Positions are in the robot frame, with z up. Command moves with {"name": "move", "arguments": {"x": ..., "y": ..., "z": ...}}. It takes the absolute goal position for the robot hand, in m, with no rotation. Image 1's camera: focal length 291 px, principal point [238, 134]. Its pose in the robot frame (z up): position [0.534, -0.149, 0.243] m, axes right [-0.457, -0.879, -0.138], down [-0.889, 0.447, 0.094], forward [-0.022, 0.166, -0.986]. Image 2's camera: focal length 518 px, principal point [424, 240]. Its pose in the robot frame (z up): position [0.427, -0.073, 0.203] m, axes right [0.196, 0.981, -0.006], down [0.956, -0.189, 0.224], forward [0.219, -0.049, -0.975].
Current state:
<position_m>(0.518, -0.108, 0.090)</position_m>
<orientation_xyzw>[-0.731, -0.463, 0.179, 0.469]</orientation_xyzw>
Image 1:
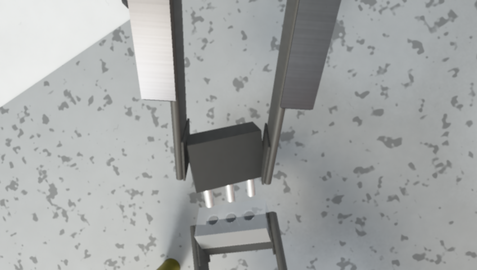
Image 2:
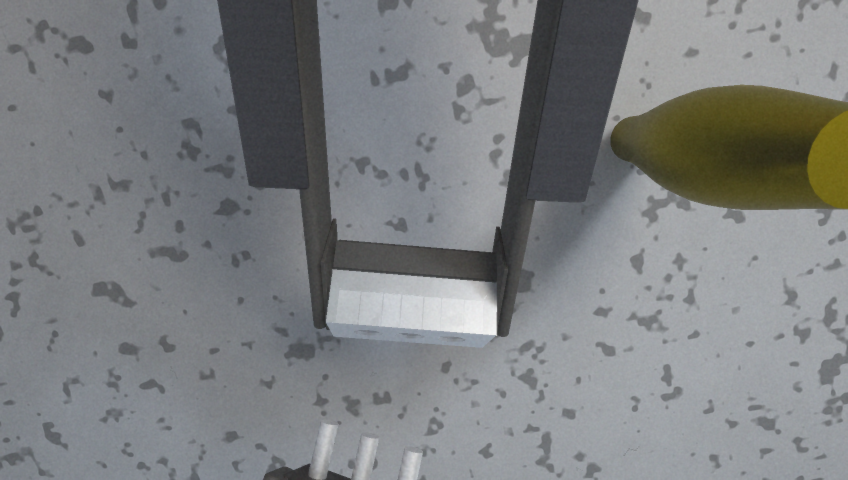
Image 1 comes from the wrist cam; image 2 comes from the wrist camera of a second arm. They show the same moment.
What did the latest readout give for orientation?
[-0.731, -0.463, 0.179, 0.469]

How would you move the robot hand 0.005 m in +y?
{"name": "move", "arguments": {"x": 0.518, "y": -0.103, "z": 0.090}}

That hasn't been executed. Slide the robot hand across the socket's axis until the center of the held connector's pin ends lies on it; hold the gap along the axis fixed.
{"name": "move", "arguments": {"x": 0.525, "y": -0.101, "z": 0.083}}
